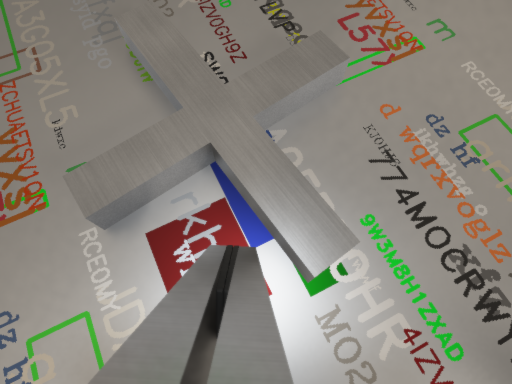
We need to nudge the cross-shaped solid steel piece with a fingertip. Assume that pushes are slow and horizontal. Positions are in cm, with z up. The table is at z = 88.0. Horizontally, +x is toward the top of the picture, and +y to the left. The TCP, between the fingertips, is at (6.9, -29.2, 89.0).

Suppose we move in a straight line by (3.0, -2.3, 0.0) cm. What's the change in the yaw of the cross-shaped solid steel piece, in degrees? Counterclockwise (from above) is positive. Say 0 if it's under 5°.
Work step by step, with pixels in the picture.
The push goes from (233, 266) to (292, 188).
In the picture, it goes mostly up.
The center of mass is at (219, 123).
The push's line passes right of the center of mass.
Pushing up, right of the center of mass, turns it counterclockwise.
Answer: 16

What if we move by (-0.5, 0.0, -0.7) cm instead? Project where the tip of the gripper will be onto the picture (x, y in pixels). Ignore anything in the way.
(234, 281)

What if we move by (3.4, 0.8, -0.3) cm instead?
(215, 183)

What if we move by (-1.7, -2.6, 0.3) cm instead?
(310, 316)

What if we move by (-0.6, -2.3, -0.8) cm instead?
(295, 285)
